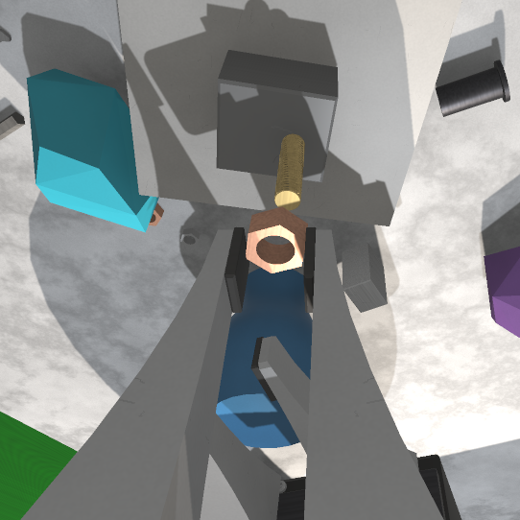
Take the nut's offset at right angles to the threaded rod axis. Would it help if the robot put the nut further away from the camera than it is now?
Yes

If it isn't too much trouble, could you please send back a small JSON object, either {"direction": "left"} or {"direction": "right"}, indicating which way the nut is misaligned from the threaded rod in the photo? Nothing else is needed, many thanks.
{"direction": "left"}

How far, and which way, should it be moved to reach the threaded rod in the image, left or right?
1.6 mm right

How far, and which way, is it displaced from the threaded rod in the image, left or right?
1.6 mm left
